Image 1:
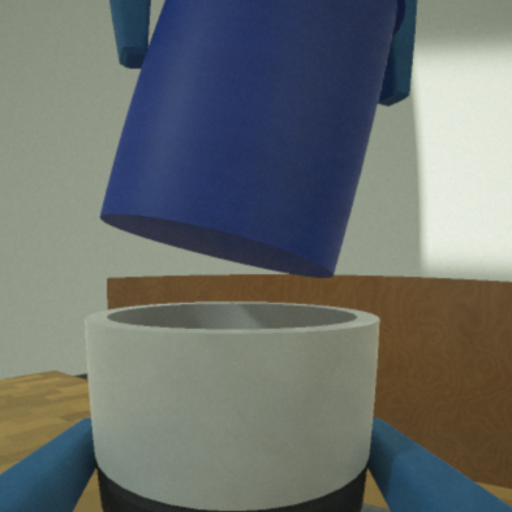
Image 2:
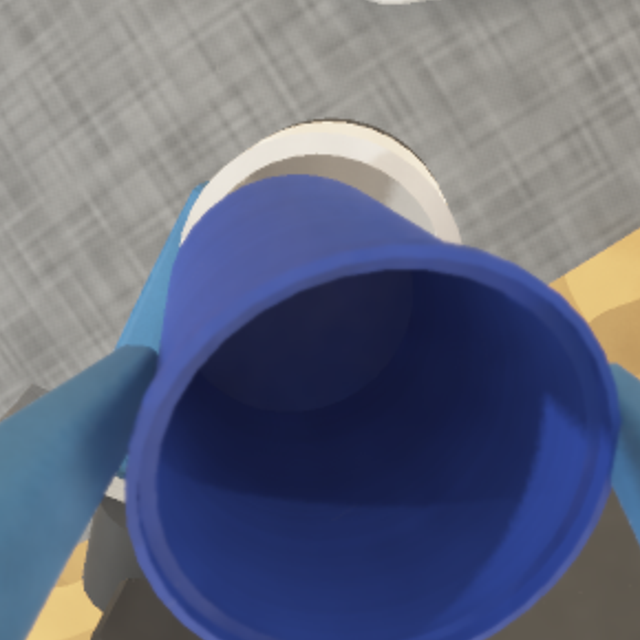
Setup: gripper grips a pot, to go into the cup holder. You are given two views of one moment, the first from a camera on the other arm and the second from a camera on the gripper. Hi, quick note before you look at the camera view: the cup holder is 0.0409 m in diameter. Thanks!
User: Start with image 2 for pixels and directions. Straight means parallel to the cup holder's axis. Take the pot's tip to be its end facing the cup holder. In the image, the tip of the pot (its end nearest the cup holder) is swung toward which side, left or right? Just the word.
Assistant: left
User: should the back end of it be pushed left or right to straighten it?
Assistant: left
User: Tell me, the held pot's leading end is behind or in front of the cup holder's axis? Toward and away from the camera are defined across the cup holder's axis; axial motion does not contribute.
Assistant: Behind
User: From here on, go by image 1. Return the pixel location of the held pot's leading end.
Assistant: (216, 247)
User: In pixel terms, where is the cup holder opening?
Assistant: (232, 312)
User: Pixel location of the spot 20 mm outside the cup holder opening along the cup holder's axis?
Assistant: (232, 192)
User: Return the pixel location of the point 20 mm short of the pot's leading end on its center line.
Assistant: (246, 134)
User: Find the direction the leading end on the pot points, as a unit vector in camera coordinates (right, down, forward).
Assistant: [-0.25, 0.96, 0.11]
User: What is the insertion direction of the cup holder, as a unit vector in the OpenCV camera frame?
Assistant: [0.00, 0.98, 0.18]
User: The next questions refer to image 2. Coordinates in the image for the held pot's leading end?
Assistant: (295, 300)
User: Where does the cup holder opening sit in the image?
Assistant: (319, 278)
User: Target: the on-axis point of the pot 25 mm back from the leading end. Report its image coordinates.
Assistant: (326, 366)
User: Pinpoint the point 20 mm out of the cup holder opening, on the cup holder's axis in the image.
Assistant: (308, 319)
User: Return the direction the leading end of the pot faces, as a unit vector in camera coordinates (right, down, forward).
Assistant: [-0.25, -0.23, 0.94]
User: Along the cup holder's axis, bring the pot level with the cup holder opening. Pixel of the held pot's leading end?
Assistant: (302, 280)
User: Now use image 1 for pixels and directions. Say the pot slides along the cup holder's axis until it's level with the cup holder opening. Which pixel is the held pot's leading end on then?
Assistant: (216, 313)
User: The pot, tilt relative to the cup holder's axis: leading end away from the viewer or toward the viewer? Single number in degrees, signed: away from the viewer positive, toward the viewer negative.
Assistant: -3.9
